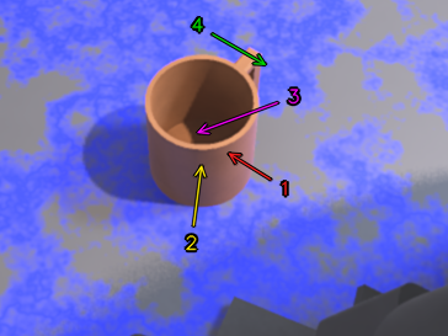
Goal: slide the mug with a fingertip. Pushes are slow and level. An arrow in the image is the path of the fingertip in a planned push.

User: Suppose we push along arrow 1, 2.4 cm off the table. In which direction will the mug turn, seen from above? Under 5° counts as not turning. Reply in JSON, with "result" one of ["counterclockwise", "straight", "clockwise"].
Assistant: {"result": "straight"}
